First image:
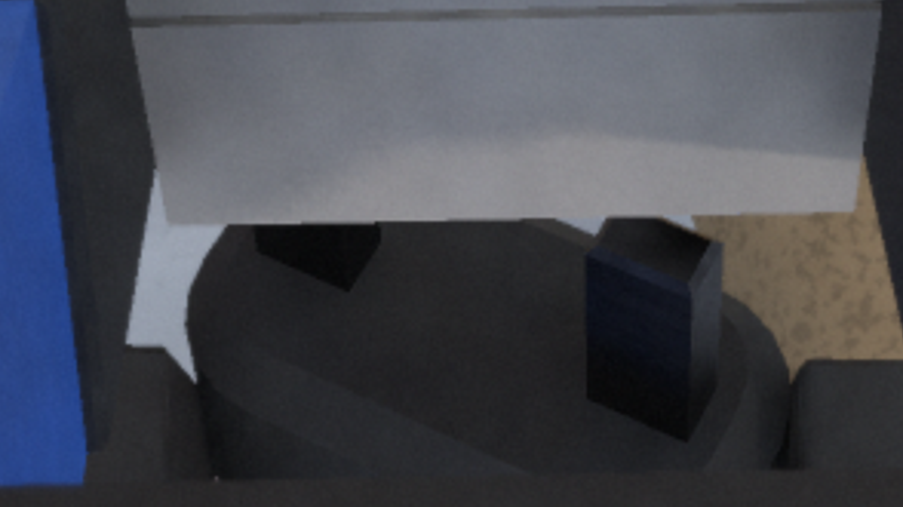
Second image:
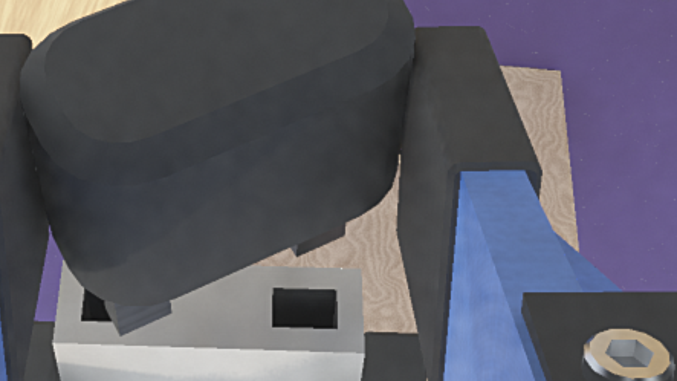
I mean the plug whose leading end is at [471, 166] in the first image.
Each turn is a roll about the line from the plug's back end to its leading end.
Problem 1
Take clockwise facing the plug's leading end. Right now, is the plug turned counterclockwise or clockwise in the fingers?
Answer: clockwise
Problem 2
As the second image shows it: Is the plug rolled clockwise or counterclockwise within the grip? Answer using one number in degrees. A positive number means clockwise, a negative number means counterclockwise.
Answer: -26
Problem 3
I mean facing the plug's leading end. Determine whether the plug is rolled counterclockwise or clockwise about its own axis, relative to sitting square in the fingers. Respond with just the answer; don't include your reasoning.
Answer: clockwise
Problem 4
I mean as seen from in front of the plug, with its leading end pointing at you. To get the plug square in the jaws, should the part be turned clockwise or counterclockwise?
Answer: counterclockwise
